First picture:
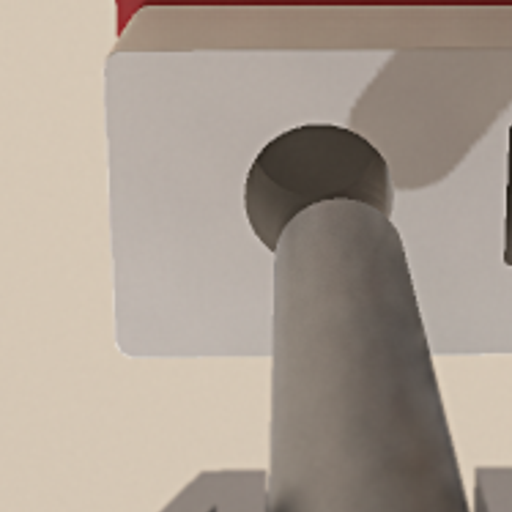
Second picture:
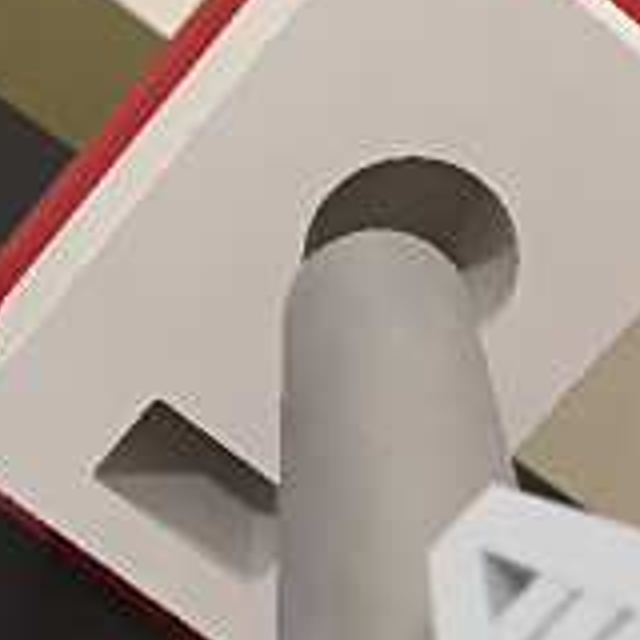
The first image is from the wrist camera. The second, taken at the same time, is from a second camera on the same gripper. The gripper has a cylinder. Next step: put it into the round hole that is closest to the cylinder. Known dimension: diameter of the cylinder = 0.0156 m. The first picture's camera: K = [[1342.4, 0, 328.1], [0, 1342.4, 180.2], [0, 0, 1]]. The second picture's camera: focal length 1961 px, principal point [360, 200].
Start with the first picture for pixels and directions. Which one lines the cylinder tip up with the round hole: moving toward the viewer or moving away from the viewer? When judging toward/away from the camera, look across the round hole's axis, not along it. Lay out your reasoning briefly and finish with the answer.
The first picture: tip at [339, 255], round hole at [319, 196]
The second picture: tip at [377, 312], round hole at [411, 261]
Let g be the gap along the axis, d the offset away from the first picture's camera, and s the offset to the right in the first picture
s ≈ 1.8 mm
In the first picture it looks 7.2 mm out along the axis: 0.29 g + 0.96 d - 0.02 s = 7.2
In the second picture it looks 3.7 mm out along the axis: 0.32 g - 0.66 d + 0.68 s = 3.7
Solving: g = 14.3 mm, d = 3.2 mm
Answer: toward
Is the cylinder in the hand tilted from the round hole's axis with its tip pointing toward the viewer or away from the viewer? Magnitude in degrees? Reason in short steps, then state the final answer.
If it were straight, the cylinder would be seen about 20° from end-on
It's seen about 20° from end-on
Its back end leans 20 - 20 = 0°
Answer: 0 degrees
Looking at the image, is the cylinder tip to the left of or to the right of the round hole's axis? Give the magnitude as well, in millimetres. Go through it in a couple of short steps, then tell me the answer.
Tip at [339, 255], round hole at [319, 196]
Gap along the axis ≈ 14.4 mm
Pushed straight in, it lands at [334, 218]
Its miss has a component of 13.5 px to the right
Scale that way ≈ 7.64 px/mm
Offset = 13.5 / 7.64 = 1.8 mm
Answer: right, 1.8 mm
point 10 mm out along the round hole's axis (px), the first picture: [321, 220]
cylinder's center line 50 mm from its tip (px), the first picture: [361, 451]
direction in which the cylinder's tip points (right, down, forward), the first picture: [-0.03, -0.28, 0.96]
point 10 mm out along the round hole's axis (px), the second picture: [417, 297]
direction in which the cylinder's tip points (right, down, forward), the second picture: [-0.03, -0.28, 0.96]
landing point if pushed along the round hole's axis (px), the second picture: [370, 258]
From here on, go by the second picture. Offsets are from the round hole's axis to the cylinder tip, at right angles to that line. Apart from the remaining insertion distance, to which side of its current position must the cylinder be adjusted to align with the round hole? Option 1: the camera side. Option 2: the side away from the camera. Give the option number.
2
